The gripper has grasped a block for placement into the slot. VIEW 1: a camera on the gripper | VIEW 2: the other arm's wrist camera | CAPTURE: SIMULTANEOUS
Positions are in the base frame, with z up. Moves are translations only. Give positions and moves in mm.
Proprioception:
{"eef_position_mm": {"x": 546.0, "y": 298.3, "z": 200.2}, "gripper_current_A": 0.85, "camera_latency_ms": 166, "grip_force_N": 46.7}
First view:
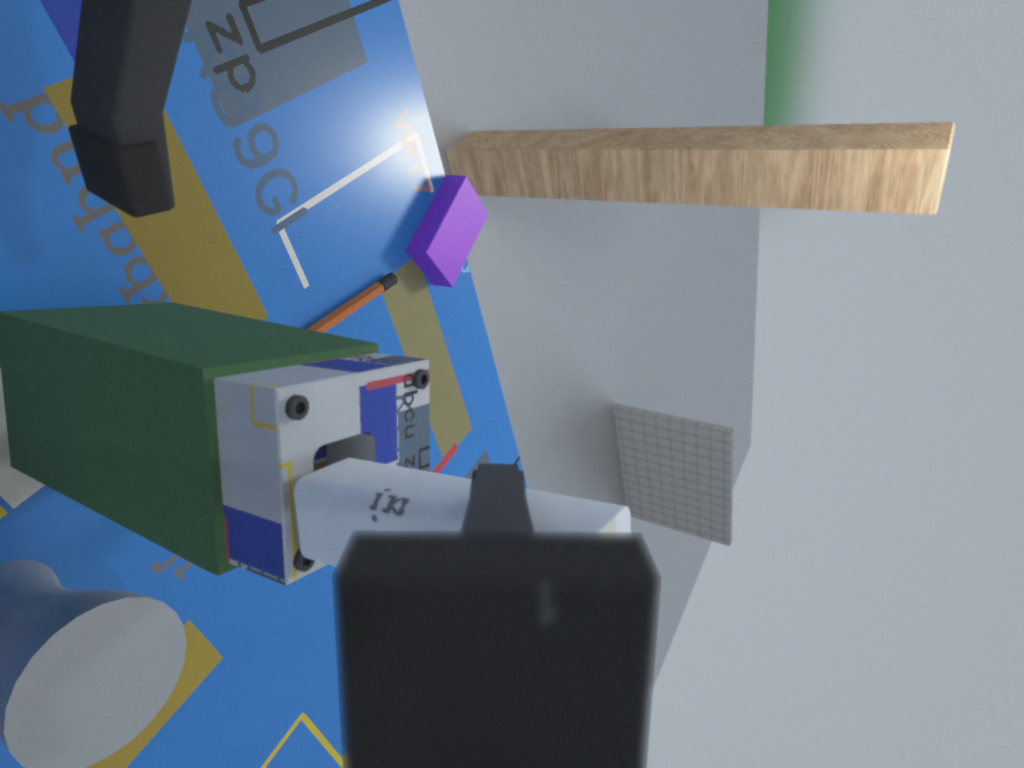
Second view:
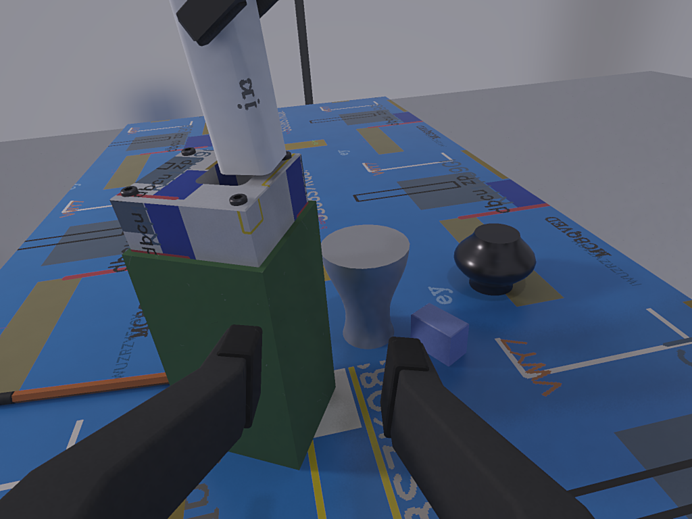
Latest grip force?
46.7 N
